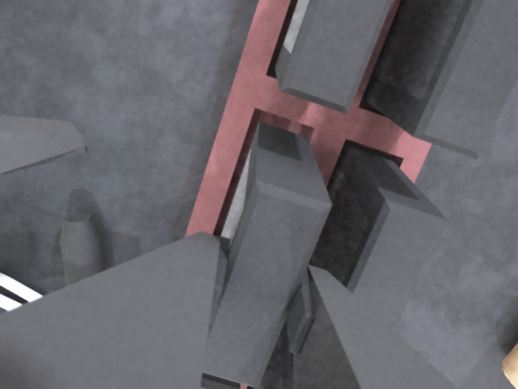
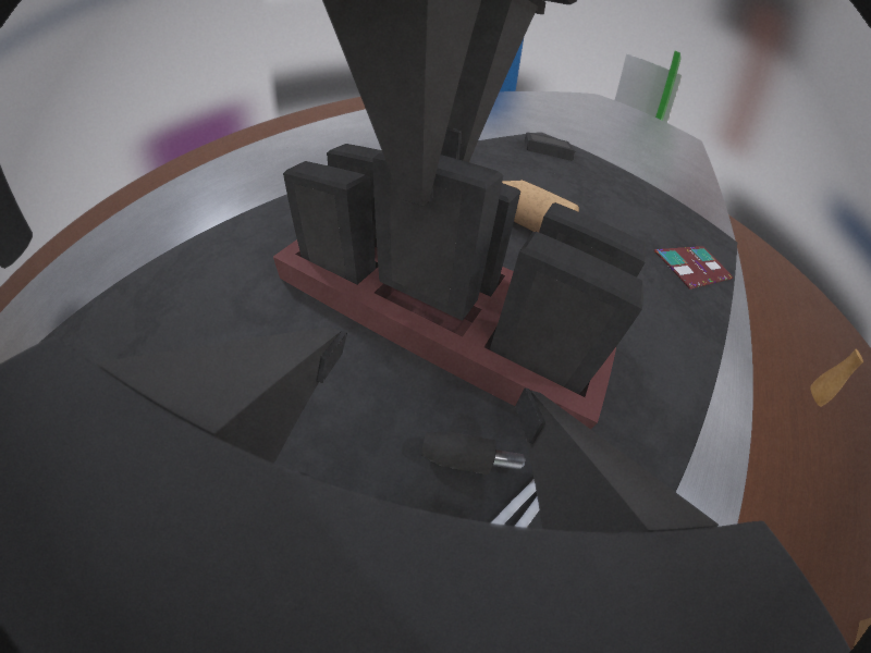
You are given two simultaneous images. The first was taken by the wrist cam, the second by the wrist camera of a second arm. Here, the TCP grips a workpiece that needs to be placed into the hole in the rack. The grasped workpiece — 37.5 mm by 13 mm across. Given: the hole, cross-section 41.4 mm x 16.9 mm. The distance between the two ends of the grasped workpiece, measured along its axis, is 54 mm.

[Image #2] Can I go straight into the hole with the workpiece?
Yes. It's lined up and straight, so guide it straight in.
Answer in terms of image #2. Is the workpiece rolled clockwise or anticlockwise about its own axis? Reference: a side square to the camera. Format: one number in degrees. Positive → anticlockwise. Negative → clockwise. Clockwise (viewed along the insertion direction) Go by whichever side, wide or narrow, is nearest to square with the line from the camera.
-29.3
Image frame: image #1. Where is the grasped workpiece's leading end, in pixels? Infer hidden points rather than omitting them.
(259, 193)
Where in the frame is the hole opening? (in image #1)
(260, 188)
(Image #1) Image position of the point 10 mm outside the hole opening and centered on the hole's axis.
(259, 200)
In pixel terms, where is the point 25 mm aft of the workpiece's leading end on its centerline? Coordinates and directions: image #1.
(258, 229)
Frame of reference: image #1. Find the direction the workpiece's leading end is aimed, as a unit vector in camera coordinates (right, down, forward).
[0.01, -0.32, 0.95]
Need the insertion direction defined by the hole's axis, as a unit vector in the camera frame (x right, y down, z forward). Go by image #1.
[0.01, -0.32, 0.95]
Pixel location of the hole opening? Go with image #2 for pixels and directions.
(426, 300)
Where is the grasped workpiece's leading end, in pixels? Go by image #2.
(427, 292)
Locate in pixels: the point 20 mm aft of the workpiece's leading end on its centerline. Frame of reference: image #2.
(430, 251)
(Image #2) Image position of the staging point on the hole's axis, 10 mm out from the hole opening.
(428, 282)
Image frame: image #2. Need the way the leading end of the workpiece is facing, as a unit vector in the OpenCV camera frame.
[-0.06, 0.65, 0.76]
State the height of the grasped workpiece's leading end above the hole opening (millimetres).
4.6 mm
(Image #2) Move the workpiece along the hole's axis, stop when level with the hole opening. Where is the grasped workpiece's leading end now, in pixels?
(426, 300)
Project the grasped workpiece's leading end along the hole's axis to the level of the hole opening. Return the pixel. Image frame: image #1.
(260, 188)
